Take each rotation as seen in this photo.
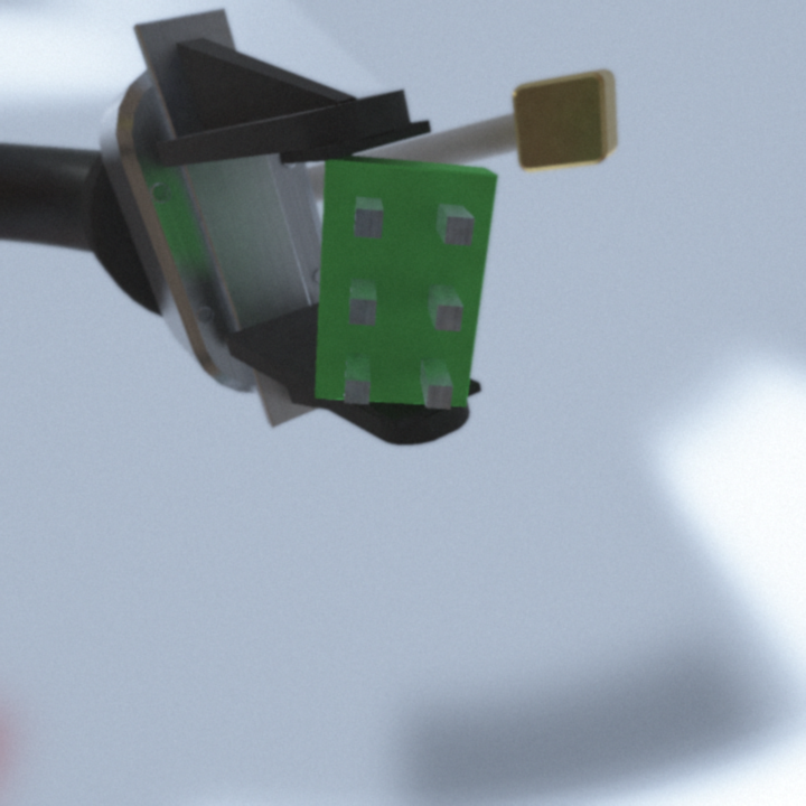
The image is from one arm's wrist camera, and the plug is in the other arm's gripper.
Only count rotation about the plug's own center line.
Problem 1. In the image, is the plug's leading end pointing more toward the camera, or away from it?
toward
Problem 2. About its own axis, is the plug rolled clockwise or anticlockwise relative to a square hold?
clockwise
